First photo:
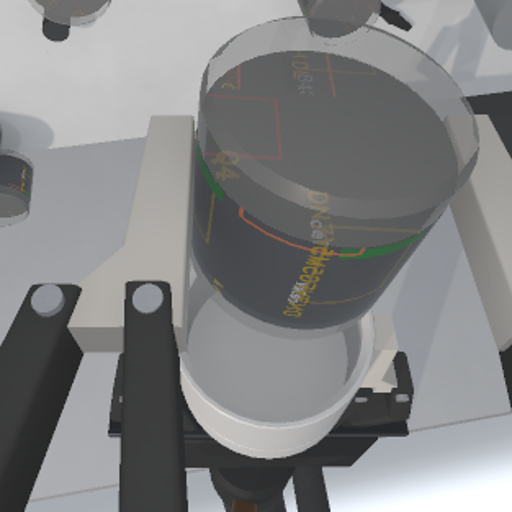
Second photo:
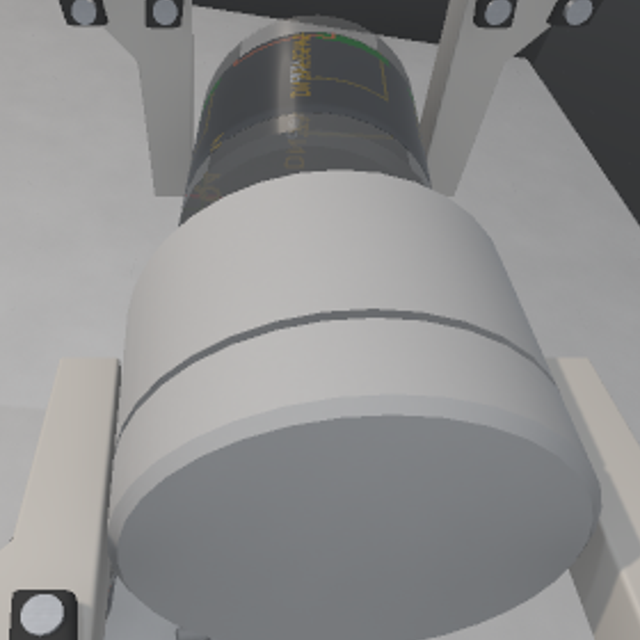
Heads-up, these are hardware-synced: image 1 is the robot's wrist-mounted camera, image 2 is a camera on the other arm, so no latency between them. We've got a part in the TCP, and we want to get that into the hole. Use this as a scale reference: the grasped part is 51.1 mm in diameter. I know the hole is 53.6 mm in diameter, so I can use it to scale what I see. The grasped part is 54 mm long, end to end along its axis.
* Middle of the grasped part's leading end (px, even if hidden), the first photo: (286, 245)
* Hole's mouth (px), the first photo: (271, 316)
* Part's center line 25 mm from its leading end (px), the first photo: (307, 187)
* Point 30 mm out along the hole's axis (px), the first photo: (279, 268)
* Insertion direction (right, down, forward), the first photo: [0.00, 0.63, 0.77]
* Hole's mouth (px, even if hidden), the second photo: (312, 335)
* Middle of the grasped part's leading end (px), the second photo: (304, 257)
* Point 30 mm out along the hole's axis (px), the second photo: (295, 226)
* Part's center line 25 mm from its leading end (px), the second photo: (305, 187)
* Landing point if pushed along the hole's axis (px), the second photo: (321, 364)
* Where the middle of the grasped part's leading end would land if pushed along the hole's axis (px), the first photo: (278, 294)
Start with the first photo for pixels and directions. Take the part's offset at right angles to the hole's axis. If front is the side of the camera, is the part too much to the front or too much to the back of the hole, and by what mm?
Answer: Too much to the back, 7 mm.
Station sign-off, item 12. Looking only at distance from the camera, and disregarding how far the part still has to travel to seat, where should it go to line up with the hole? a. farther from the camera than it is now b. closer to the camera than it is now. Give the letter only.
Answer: b
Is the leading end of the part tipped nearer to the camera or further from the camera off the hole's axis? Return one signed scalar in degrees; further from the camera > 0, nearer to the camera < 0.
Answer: -1.4
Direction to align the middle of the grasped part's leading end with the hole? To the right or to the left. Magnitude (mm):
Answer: 1 mm left
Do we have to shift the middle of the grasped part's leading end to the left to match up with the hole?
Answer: Yes
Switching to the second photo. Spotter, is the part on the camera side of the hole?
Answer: No
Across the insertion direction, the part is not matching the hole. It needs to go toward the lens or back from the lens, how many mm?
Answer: Toward the lens, 7 mm.
